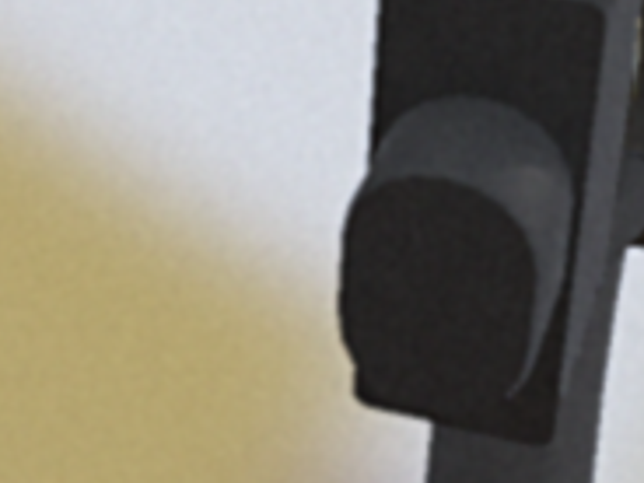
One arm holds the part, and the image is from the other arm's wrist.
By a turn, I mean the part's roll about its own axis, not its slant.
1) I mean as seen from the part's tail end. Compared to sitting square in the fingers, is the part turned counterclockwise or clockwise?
counterclockwise
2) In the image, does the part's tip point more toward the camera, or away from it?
toward
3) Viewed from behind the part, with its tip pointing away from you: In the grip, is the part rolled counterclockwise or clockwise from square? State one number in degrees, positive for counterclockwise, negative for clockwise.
+5
